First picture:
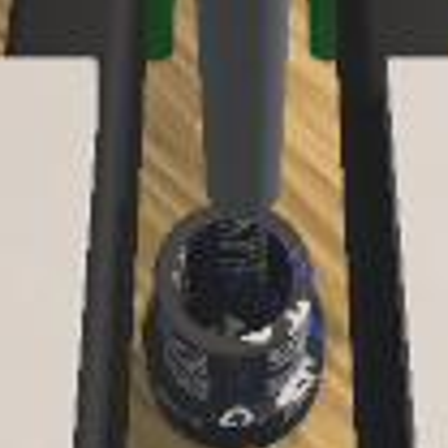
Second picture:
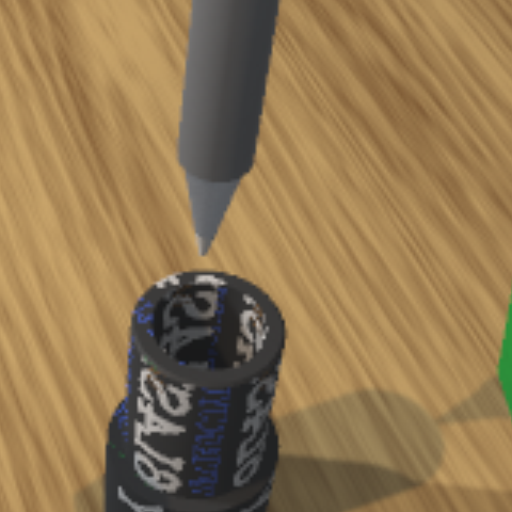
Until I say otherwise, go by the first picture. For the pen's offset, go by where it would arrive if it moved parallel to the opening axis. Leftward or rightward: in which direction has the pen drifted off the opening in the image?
Rightward
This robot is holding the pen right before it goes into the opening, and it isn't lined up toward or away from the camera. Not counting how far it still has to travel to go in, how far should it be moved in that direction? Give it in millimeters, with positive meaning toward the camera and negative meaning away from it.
+2 mm
